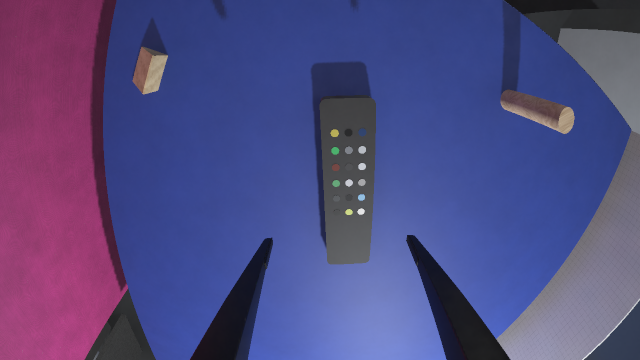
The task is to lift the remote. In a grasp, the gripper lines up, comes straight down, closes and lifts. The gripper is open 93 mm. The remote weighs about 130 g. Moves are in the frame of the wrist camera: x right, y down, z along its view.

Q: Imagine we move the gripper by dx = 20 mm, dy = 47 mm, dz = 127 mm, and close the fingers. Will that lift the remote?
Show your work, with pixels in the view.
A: Open fingertips: [309, 255] and [387, 253]
Their height above the table: 3 mm
Way in: clear.
The fingers overlap it by 16 mm from their tips.
They meet a corner or a slope.
That's too steep for friction to hold.
Answer: No

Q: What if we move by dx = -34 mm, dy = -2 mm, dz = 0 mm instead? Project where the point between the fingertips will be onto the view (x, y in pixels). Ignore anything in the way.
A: [290, 237]

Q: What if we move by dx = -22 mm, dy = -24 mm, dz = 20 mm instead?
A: [309, 202]

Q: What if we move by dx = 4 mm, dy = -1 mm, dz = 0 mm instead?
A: [346, 238]

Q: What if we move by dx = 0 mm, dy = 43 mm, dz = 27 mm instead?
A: [337, 283]
